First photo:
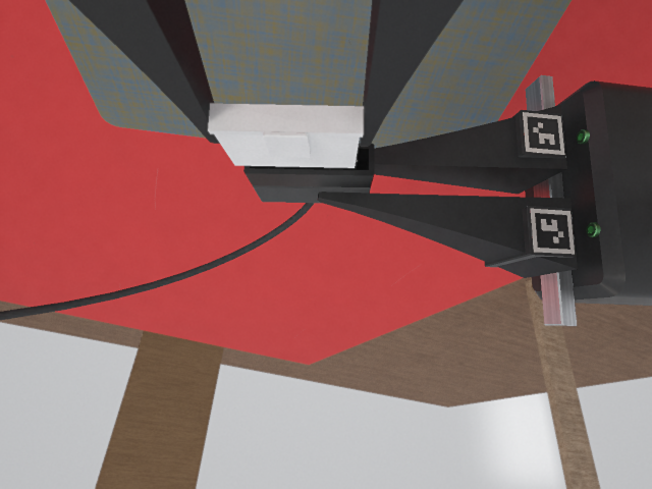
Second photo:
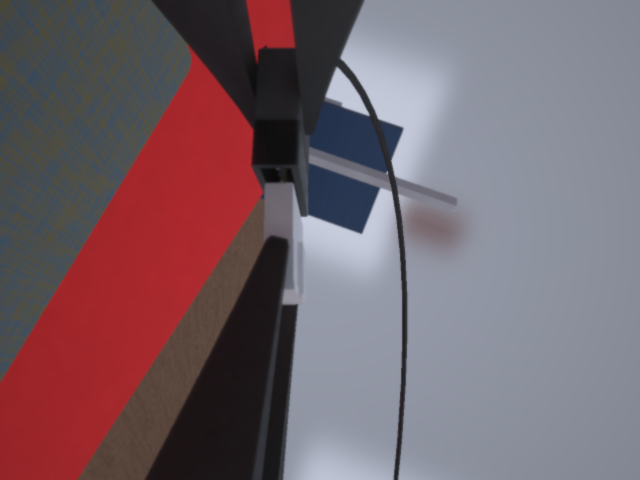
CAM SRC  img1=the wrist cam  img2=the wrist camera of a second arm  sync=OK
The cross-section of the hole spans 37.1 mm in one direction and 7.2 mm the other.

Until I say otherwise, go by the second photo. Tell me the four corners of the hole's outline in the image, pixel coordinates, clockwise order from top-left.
(259, 168), (291, 168), (301, 215), (279, 215)
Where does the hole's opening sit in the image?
(284, 195)
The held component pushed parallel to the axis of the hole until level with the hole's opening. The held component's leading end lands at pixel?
(286, 200)
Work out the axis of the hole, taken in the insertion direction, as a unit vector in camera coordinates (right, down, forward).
[0.01, -0.97, 0.24]
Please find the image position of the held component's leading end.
(286, 206)
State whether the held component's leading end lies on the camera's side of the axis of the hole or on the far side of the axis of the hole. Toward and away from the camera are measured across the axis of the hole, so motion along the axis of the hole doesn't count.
Far side
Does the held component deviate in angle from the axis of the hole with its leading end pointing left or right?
Left
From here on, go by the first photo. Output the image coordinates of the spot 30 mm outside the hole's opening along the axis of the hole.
(301, 108)
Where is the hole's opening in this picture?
(309, 158)
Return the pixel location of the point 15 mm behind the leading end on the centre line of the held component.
(290, 136)
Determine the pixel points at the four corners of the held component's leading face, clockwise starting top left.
(236, 145), (354, 147), (354, 168), (235, 165)
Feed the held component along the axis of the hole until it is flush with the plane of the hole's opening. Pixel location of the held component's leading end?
(295, 159)
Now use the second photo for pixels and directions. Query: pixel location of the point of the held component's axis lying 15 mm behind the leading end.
(286, 259)
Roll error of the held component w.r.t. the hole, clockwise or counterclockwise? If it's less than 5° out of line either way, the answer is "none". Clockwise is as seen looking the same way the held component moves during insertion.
none
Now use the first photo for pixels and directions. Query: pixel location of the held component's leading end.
(295, 156)
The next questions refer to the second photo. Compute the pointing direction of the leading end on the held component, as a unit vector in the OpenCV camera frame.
[-0.02, -0.97, 0.25]
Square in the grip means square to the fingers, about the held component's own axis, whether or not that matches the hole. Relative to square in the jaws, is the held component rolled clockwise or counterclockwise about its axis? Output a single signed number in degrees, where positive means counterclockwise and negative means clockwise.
0
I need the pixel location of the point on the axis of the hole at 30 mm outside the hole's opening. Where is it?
(280, 307)
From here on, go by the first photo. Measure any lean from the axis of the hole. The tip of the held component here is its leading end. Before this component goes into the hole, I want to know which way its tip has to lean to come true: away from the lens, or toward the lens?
Toward the lens
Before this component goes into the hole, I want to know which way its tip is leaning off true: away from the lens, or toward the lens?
Away from the lens
